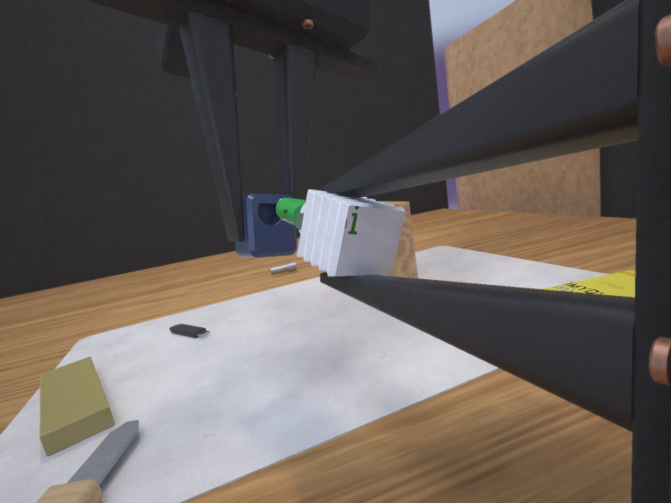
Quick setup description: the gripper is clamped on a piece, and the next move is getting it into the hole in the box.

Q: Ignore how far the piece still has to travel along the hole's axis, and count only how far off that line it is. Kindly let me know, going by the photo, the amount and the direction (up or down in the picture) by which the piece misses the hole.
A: Up, 0.8 mm

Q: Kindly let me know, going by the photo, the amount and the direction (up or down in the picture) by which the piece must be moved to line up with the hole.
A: Down, 0.8 mm

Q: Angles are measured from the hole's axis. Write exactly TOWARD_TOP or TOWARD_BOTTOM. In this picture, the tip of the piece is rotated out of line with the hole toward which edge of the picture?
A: TOWARD_TOP

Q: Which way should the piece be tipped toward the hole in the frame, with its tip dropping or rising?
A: dropping

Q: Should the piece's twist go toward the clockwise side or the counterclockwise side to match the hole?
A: counterclockwise

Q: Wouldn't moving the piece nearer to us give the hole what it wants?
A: Yes

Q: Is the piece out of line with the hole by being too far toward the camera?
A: No

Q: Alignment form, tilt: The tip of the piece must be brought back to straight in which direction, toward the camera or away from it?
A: The tip must be brought back 5° toward the camera.

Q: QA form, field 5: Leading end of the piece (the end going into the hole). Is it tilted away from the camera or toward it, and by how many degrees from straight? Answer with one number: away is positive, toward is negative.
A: 5°
